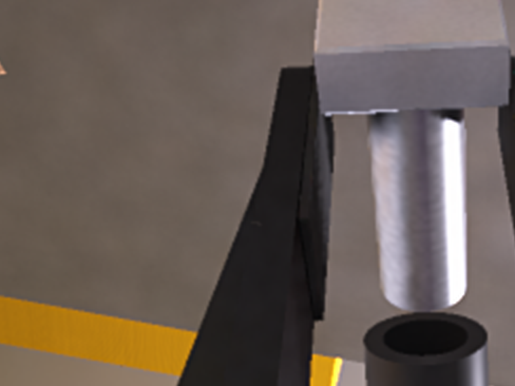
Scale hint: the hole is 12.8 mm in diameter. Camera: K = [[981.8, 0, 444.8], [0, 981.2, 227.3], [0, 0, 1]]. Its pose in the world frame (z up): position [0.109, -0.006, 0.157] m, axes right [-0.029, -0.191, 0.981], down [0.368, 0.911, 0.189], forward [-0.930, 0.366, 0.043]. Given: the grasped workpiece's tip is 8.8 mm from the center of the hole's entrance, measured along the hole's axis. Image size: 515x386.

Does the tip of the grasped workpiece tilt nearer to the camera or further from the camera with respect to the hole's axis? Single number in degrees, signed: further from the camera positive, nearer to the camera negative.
21.0
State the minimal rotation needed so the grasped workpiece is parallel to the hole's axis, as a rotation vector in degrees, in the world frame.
[1, 5, -21]
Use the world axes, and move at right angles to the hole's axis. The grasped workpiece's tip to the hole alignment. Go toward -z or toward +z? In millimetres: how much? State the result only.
0.0 mm
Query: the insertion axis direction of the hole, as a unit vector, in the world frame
[0.05, 0.97, 0.22]
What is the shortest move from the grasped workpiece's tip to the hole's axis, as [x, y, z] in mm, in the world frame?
[0.1, 0.0, 0.0]
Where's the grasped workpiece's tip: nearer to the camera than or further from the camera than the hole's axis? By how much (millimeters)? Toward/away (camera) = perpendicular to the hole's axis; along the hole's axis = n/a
further, 0.1 mm
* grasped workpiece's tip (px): (423,281)
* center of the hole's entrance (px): (425,336)
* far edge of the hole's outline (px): (425,319)
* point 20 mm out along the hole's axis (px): (421,209)
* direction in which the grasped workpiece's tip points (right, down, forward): [0.02, 0.77, 0.64]
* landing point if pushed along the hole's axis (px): (425,336)
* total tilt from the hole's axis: 21.0°
